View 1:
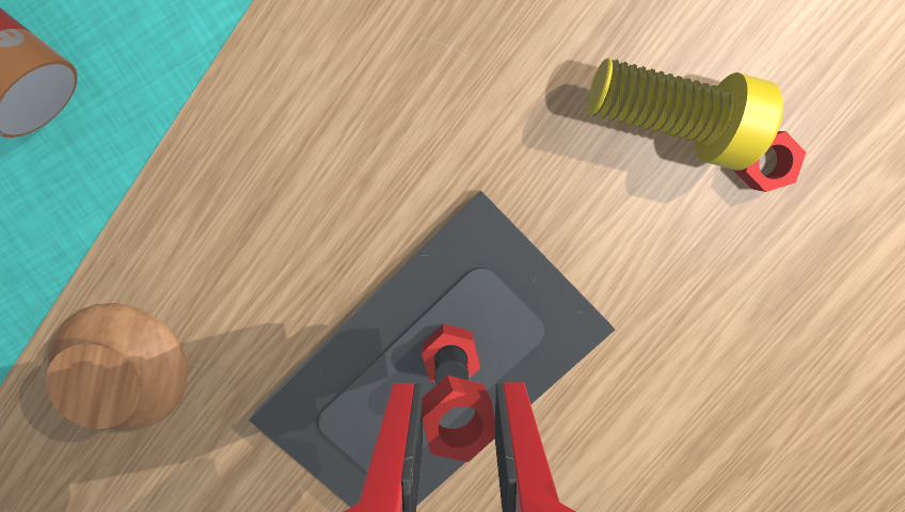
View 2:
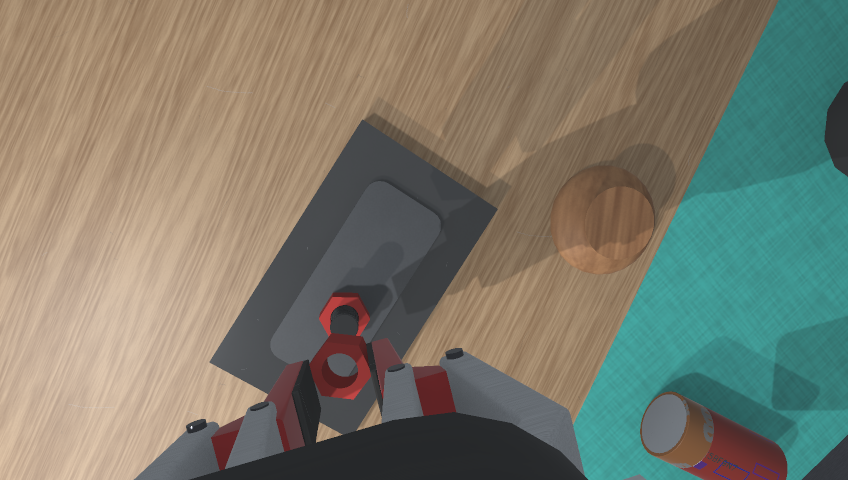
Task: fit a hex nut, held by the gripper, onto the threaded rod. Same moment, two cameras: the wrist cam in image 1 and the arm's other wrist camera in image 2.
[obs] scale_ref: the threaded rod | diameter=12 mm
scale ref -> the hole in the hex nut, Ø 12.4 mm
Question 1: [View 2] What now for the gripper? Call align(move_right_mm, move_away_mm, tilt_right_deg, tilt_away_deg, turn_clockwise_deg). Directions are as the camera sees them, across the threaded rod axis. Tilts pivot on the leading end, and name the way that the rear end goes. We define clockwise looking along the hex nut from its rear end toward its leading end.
align(-0.6, -3.7, 9, -2, 0)
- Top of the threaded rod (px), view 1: [451, 377]
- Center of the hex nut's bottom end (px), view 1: [454, 409]
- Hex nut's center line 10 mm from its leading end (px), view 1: [460, 426]
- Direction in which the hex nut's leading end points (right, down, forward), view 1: [-0.18, -0.22, 0.96]
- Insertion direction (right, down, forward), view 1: [-0.02, -0.22, 0.98]
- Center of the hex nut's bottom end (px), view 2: [344, 360]
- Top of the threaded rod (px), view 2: [344, 327]
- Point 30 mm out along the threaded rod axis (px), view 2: [343, 350]
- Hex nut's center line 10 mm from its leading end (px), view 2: [340, 370]
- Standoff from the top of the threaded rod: 30 mm
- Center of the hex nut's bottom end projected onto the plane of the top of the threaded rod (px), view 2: [345, 336]
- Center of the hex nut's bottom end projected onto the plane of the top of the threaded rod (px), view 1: [452, 367]
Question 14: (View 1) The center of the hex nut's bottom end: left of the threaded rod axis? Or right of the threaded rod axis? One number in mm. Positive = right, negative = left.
1
